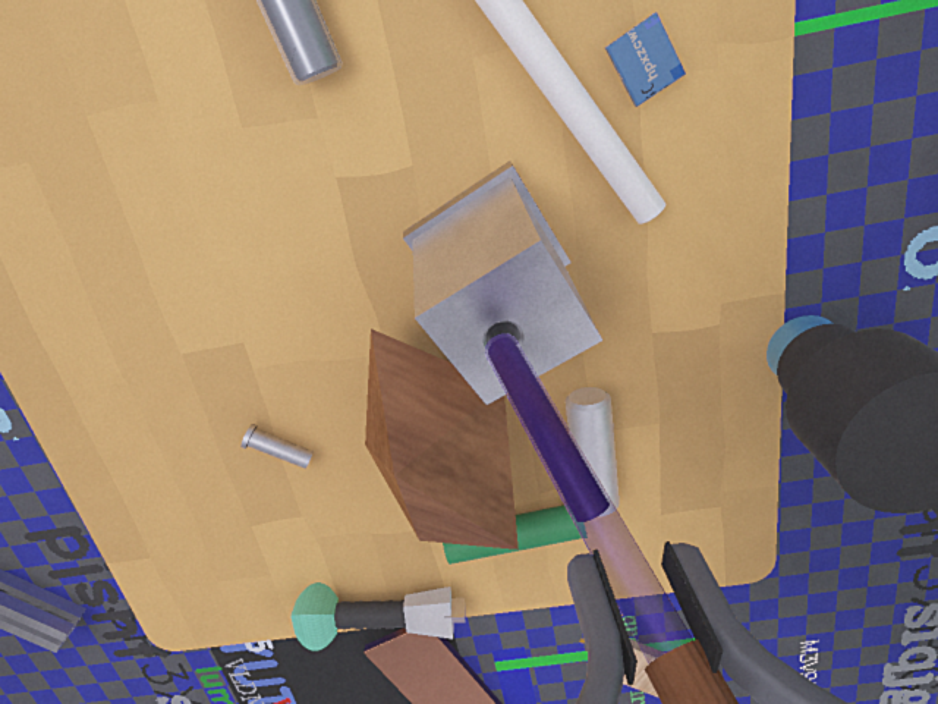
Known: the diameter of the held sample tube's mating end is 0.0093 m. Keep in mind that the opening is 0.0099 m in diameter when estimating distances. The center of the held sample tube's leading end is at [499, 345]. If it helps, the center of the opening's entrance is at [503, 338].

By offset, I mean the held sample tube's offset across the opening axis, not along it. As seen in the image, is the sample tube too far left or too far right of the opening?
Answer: Too far left
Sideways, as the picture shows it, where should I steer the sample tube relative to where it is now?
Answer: Further right
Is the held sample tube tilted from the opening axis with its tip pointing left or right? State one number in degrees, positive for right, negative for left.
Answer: -12
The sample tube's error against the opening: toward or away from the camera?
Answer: Toward
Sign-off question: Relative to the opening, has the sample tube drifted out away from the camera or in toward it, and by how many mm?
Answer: In toward the camera, 4 mm
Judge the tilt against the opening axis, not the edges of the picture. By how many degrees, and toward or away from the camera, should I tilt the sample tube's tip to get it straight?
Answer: 18 degrees, away from the camera.
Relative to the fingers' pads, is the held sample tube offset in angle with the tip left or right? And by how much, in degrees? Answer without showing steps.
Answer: Left, 15°
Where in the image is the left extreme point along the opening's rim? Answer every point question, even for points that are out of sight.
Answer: [486, 342]
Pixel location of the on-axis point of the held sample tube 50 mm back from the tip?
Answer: [589, 506]
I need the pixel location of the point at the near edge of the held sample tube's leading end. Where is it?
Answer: [498, 334]
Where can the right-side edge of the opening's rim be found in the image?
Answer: [520, 334]
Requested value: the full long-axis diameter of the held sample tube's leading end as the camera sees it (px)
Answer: 31 px
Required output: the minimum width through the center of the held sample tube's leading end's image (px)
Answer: 19 px
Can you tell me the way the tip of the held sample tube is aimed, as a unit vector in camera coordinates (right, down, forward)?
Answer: [-0.36, -0.70, 0.62]
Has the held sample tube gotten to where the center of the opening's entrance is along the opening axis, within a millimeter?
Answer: No
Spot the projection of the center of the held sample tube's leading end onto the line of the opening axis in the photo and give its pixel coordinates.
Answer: [507, 354]
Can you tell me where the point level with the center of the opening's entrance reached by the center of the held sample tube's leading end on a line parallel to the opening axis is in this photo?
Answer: [495, 329]
